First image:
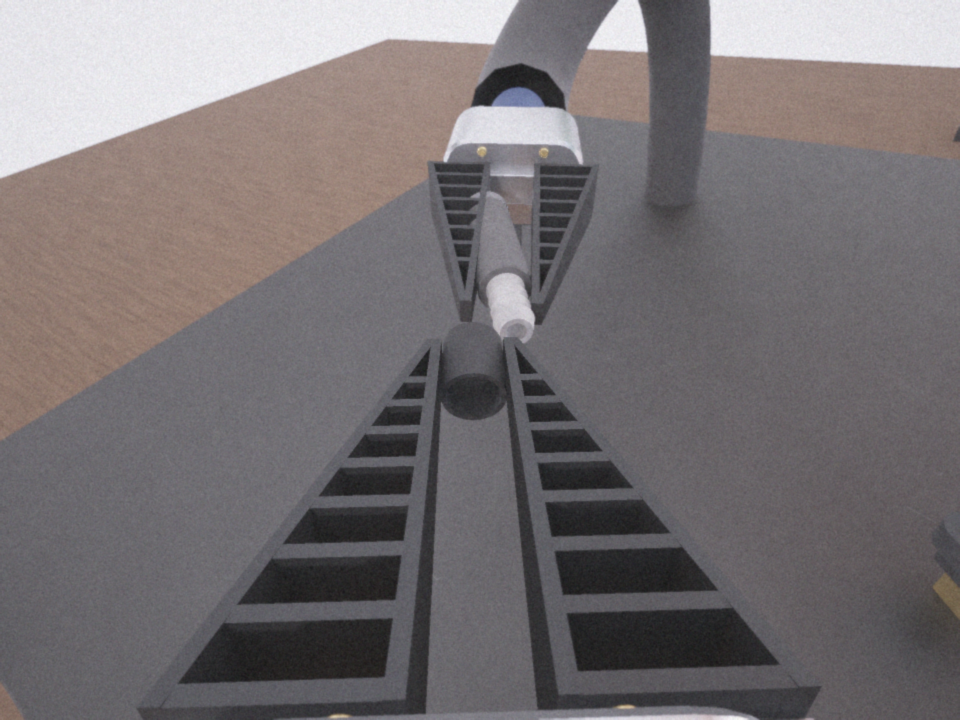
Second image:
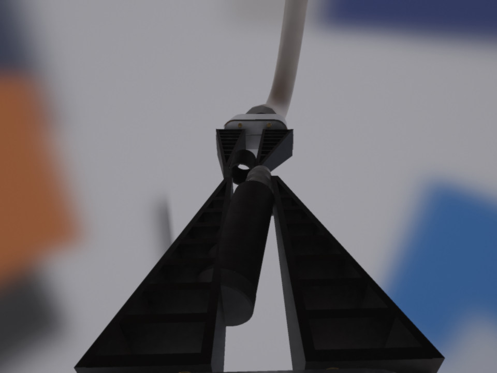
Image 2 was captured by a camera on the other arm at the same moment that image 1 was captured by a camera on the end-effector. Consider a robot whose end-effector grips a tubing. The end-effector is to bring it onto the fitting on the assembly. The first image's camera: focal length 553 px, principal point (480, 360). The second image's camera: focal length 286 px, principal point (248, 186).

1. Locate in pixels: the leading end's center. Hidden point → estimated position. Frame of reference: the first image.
(472, 345)
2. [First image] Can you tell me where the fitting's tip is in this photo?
(516, 332)
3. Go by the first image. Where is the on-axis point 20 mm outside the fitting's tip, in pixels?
(525, 366)
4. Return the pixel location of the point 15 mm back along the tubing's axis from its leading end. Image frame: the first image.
(473, 375)
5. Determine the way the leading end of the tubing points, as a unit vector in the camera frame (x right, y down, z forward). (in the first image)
[-0.03, -0.66, 0.75]
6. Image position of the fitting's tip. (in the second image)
(261, 174)
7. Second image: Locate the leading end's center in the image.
(240, 174)
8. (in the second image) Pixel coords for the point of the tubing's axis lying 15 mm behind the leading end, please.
(243, 165)
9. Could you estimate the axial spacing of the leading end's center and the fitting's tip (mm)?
22 mm
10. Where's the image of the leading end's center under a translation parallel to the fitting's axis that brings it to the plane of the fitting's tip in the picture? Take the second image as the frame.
(234, 189)
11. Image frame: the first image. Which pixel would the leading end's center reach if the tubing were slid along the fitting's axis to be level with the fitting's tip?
(466, 307)
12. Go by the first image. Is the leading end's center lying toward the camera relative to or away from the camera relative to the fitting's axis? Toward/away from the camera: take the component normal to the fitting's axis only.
toward
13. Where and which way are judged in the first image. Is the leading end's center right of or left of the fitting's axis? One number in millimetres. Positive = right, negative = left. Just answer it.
-17
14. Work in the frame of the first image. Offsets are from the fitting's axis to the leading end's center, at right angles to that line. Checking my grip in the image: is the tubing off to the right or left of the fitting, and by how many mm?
Left, 17 mm
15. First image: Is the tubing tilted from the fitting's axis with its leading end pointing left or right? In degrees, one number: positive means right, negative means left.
4.8
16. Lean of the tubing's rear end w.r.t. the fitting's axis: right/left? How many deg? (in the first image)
left, 4.8°
